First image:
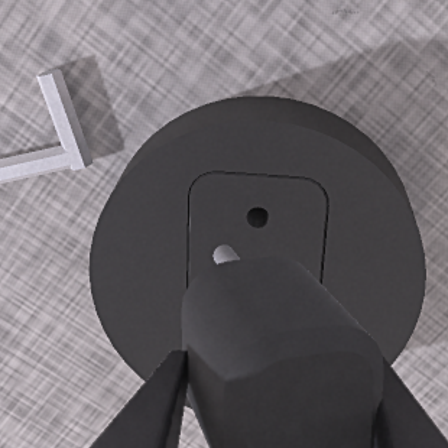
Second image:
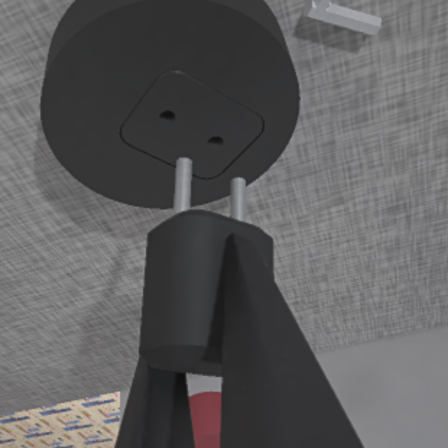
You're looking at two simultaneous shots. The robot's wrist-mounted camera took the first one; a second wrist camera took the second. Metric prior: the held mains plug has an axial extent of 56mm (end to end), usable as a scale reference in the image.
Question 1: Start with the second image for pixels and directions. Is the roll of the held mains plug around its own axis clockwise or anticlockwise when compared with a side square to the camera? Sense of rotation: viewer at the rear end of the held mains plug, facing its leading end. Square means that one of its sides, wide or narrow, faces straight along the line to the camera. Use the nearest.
clockwise
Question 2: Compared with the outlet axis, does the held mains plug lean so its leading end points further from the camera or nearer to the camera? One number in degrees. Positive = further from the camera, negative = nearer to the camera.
-18
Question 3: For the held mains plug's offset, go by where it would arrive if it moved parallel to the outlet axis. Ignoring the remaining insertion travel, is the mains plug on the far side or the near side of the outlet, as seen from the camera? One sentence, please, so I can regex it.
It is on the near side.
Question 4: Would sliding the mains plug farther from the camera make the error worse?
No
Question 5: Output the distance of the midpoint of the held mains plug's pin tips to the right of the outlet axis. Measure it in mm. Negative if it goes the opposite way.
+4
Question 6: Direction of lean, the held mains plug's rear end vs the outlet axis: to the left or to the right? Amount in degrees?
left, 8 deg
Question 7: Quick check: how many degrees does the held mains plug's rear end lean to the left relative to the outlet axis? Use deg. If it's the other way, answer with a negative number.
+8
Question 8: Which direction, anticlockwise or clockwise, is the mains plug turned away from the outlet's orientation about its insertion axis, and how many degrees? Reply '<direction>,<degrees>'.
anticlockwise,2
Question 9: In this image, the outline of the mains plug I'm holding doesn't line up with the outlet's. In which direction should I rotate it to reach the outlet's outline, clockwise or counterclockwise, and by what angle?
Clockwise, 2°.
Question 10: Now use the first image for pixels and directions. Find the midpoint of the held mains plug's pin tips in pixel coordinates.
(223, 296)
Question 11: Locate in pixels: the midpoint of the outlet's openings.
(256, 254)
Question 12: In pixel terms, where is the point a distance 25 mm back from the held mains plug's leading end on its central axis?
(256, 346)
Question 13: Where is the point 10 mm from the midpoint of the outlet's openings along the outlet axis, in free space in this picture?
(253, 273)
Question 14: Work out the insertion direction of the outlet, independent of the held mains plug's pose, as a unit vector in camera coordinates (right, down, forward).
[-0.02, -0.43, 0.90]
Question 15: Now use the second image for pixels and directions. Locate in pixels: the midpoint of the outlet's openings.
(192, 130)
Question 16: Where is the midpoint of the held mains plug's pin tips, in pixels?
(211, 170)
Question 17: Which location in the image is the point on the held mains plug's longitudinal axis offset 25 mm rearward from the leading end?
(209, 252)
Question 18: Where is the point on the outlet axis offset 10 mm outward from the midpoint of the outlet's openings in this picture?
(194, 151)
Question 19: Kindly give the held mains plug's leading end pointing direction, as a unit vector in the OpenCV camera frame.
[0.06, -0.93, 0.37]
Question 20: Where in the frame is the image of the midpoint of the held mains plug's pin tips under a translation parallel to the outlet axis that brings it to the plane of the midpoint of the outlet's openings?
(204, 118)
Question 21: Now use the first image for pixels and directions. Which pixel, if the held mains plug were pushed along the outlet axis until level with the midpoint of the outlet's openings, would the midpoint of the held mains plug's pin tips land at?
(231, 250)
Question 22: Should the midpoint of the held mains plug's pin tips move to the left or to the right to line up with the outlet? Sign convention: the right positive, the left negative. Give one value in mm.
+6
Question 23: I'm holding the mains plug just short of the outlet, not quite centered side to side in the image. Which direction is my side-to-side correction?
Rightward.
